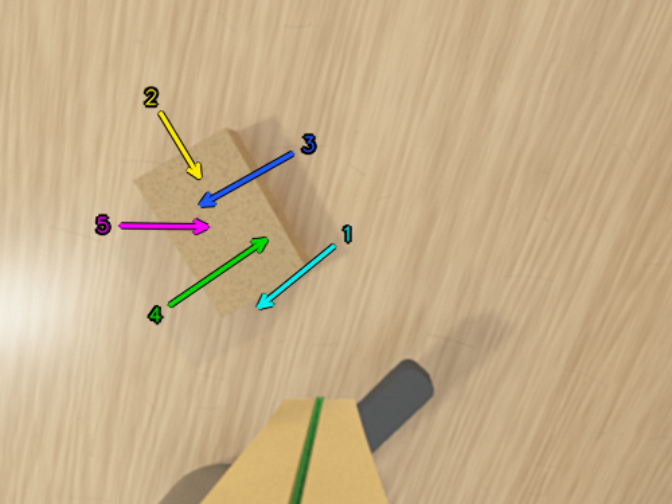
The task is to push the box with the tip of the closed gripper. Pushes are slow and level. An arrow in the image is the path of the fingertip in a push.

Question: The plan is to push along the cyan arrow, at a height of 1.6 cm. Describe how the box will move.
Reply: It slides, and turns clockwise by about 35° (seen from above).
